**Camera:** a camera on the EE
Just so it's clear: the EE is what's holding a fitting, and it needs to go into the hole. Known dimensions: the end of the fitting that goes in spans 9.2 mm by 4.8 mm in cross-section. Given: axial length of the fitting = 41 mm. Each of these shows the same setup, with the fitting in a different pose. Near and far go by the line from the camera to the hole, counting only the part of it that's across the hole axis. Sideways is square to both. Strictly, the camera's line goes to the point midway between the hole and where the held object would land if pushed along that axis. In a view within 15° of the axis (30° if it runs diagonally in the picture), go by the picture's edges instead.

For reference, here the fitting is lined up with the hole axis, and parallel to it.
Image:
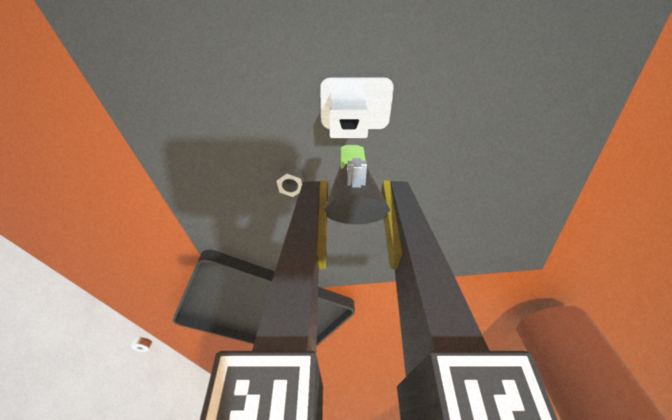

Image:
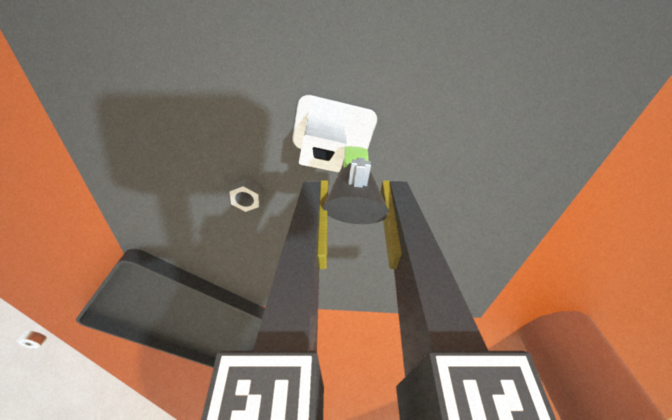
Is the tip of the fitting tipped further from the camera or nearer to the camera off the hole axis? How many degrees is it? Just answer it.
further, 1°
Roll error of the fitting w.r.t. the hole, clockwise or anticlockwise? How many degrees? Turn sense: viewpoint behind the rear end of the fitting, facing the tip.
anticlockwise, 8°
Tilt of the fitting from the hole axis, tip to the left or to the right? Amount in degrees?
right, 3°
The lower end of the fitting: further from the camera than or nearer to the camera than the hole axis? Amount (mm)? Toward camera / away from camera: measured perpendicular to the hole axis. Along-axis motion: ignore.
nearer, 3 mm
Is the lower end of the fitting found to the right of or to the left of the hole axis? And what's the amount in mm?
right, 14 mm
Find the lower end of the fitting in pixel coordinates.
(355, 149)
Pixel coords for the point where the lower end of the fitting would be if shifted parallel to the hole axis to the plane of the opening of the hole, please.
(355, 147)
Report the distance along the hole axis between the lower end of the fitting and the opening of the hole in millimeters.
2 mm

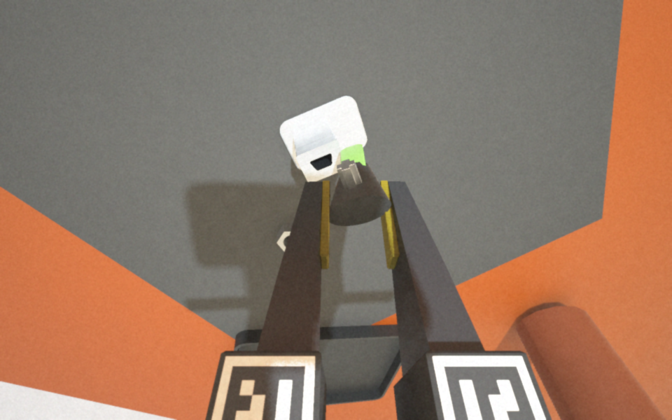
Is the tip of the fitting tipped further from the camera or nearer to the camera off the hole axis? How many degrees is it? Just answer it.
nearer, 1°
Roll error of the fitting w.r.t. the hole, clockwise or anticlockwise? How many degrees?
0°
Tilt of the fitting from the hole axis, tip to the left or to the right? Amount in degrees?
right, 11°
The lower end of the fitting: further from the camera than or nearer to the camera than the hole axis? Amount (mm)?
nearer, 1 mm
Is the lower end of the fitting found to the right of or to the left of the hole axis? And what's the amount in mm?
right, 14 mm
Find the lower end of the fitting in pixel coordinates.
(352, 148)
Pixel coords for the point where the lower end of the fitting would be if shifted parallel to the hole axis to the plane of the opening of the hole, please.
(352, 147)
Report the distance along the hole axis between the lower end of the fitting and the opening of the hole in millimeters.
1 mm

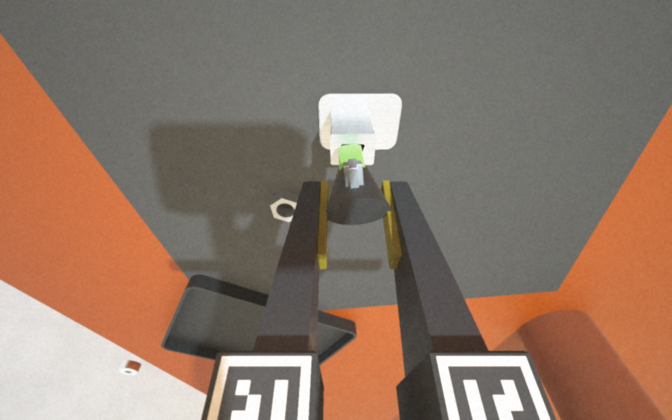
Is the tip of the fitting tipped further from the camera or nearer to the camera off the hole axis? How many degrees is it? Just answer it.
nearer, 1°
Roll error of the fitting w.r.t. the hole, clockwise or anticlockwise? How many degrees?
anticlockwise, 7°
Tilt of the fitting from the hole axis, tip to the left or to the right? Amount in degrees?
left, 1°
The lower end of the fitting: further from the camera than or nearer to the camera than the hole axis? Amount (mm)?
nearer, 1 mm
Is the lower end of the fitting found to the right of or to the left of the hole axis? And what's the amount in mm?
left, 1 mm
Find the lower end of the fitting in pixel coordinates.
(349, 147)
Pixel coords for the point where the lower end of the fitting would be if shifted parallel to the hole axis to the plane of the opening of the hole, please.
(349, 147)
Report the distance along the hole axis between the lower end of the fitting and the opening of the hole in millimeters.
0 mm

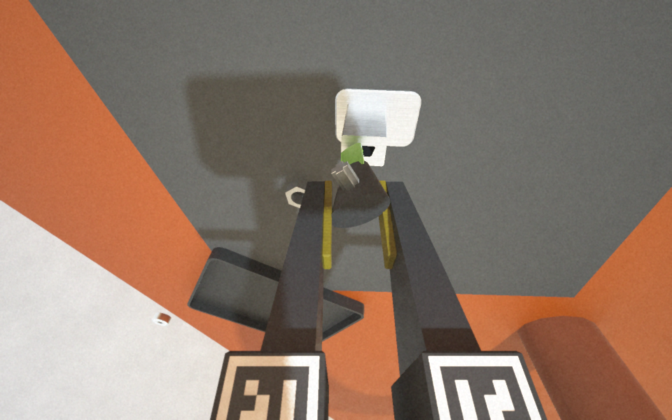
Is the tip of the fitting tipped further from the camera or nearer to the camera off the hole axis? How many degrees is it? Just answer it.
further, 6°
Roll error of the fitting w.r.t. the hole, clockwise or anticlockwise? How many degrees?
anticlockwise, 31°
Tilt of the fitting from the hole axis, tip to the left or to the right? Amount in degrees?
left, 6°
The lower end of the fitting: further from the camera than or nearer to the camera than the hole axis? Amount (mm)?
nearer, 1 mm
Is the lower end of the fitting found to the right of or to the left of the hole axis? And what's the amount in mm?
left, 4 mm
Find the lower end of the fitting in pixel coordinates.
(352, 148)
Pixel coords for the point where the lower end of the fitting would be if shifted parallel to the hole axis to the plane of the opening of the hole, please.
(352, 147)
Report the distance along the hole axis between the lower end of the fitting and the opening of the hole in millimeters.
1 mm

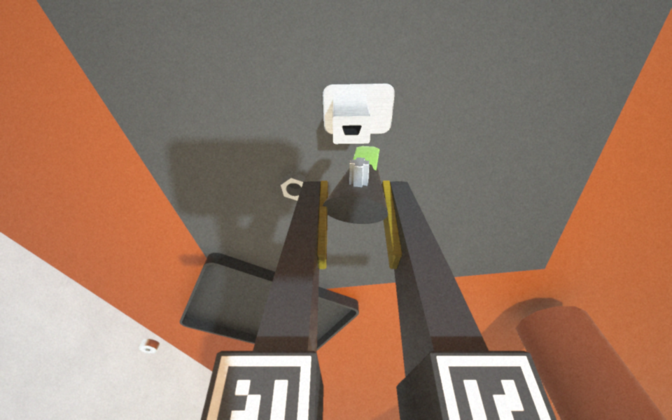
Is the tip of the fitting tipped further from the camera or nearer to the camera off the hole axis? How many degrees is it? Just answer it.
further, 3°
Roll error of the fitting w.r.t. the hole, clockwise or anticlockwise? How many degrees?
0°
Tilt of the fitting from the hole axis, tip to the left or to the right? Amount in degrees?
right, 11°
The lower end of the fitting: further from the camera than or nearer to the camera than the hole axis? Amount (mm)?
nearer, 2 mm
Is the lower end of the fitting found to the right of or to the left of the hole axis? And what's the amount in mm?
right, 6 mm
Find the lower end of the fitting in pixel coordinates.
(368, 149)
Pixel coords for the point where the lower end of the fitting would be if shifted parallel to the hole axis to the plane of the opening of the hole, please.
(363, 123)
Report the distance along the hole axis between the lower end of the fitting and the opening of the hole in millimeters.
27 mm

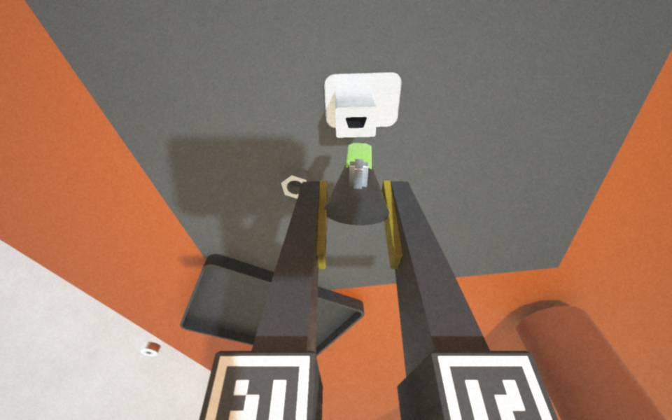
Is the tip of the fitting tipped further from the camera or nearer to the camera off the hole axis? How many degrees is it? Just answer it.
nearer, 1°
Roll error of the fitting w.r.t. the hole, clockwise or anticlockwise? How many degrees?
clockwise, 2°
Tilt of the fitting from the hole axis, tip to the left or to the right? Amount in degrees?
right, 5°
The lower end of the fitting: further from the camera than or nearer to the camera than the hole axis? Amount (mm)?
further, 2 mm
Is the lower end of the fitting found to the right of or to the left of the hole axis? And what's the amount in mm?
0 mm
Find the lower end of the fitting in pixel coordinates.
(359, 146)
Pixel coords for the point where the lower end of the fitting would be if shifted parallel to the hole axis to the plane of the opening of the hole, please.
(357, 127)
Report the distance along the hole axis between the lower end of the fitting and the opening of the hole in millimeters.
19 mm

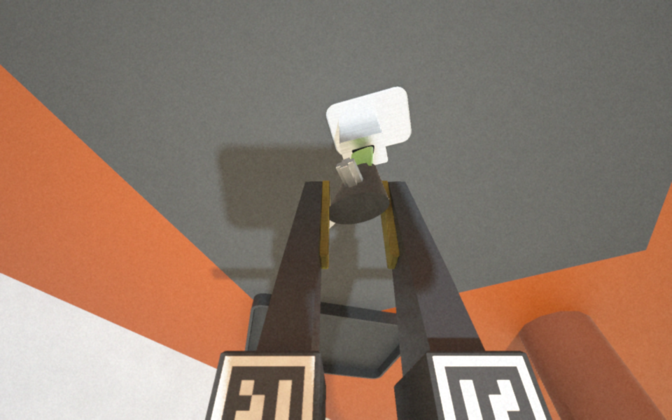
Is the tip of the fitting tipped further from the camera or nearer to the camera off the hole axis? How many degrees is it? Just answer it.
further, 5°
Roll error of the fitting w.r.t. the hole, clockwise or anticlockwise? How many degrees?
anticlockwise, 9°
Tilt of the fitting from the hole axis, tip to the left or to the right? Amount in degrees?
right, 7°
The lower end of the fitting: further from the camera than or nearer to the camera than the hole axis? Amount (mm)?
nearer, 2 mm
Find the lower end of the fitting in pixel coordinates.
(364, 151)
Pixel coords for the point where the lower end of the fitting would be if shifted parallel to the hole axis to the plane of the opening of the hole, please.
(363, 149)
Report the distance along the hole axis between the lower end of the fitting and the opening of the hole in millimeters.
2 mm
